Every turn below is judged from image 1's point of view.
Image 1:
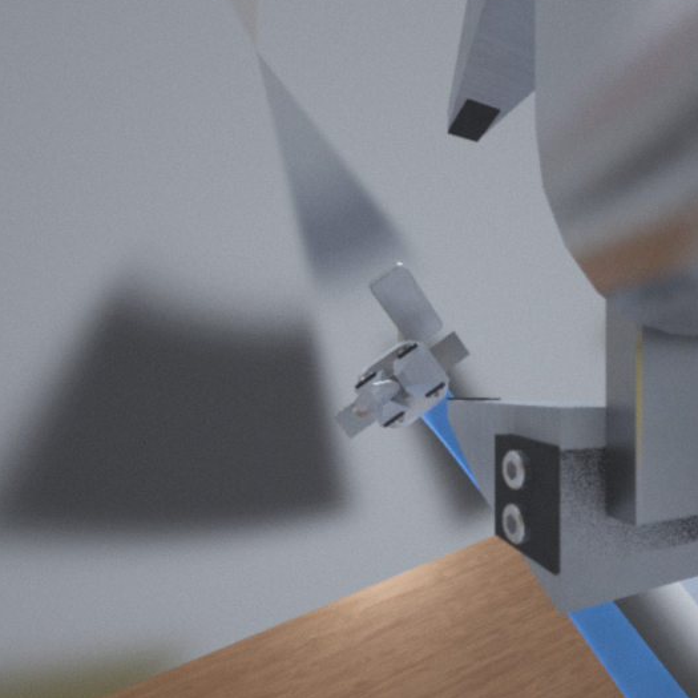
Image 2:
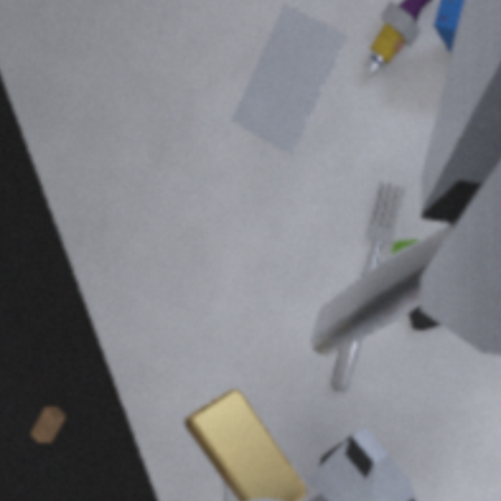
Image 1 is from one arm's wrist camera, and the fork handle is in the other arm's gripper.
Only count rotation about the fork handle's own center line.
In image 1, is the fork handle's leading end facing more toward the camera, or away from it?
toward
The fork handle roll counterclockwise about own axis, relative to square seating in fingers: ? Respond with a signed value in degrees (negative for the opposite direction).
17
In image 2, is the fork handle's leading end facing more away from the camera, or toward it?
away
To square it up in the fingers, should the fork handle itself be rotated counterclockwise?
no
